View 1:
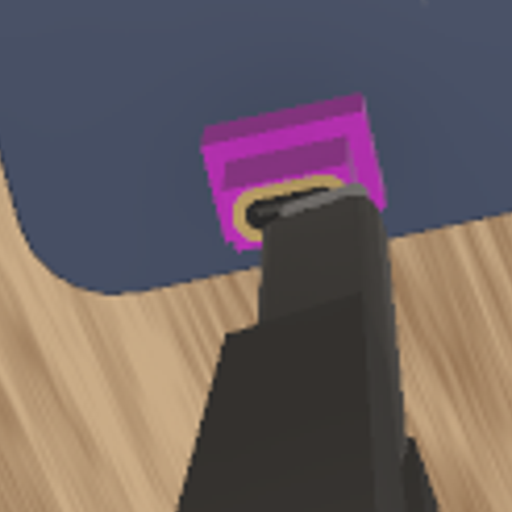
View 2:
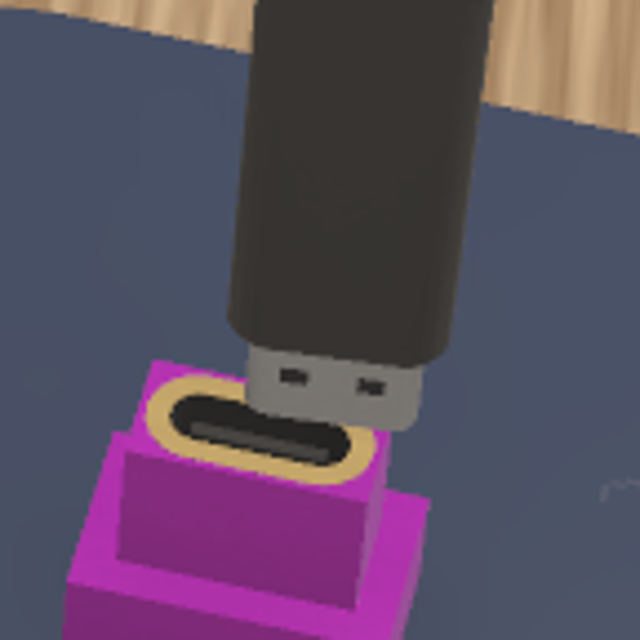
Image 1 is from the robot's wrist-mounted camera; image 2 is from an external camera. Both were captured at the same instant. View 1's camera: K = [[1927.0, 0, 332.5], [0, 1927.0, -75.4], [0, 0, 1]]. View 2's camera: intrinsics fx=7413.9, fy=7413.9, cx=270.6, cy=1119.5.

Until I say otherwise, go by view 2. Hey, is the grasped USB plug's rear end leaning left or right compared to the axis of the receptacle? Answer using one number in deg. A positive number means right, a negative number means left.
0
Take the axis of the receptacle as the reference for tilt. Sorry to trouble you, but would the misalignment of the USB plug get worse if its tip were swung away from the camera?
Yes
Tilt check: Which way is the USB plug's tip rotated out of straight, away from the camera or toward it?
The tip is rotated 2° away from the camera.
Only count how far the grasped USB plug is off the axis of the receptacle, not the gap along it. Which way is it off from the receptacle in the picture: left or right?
Right
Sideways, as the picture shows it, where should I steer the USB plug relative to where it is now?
Further left
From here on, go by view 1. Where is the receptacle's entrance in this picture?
[292, 208]
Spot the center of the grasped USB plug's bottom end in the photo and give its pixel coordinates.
[324, 203]
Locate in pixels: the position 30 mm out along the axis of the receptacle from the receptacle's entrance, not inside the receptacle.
[283, 352]
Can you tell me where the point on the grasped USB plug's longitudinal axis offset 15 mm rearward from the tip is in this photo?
[325, 276]
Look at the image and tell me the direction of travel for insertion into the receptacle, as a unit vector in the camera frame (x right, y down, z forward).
[0.00, -0.22, 0.97]
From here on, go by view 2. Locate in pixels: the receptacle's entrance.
[260, 430]
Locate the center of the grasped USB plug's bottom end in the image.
[330, 406]
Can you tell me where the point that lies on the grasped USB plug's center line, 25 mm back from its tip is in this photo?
[369, 51]
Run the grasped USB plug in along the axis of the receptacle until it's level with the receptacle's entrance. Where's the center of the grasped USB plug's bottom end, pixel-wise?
[327, 436]
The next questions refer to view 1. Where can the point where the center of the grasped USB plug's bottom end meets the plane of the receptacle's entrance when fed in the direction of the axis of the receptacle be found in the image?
[324, 195]
